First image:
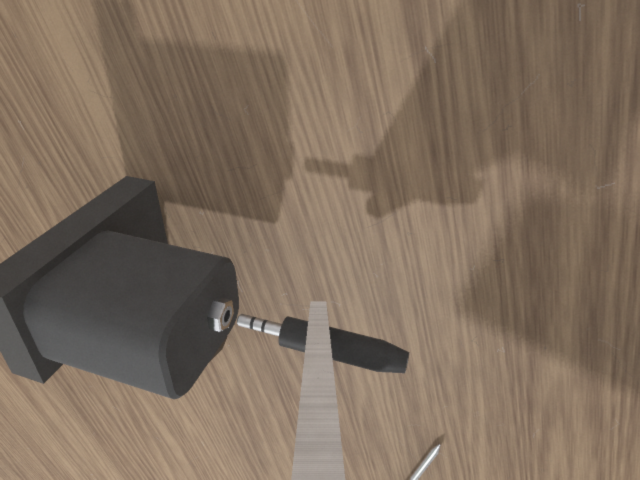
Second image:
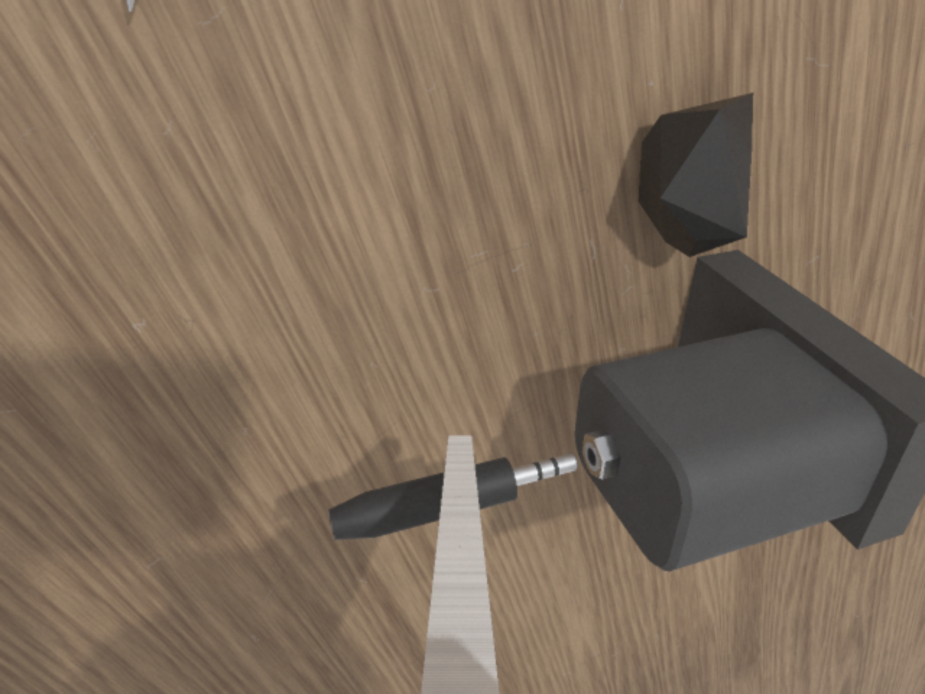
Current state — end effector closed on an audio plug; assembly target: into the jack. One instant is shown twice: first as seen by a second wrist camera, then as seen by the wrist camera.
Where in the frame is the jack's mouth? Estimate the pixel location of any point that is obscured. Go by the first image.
(226, 316)
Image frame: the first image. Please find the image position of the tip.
(238, 319)
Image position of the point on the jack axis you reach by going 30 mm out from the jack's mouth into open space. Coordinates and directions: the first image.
(326, 342)
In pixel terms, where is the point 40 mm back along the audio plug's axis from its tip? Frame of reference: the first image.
(376, 354)
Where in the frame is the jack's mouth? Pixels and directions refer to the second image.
(591, 456)
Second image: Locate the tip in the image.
(574, 461)
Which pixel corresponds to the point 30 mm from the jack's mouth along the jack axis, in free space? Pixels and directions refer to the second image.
(448, 494)
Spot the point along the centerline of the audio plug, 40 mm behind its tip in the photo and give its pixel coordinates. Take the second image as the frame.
(376, 513)
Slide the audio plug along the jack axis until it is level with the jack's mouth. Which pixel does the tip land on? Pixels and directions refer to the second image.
(591, 456)
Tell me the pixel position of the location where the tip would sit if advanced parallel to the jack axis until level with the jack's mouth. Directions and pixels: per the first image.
(226, 316)
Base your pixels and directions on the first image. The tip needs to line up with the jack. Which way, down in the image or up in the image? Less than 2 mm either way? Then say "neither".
neither
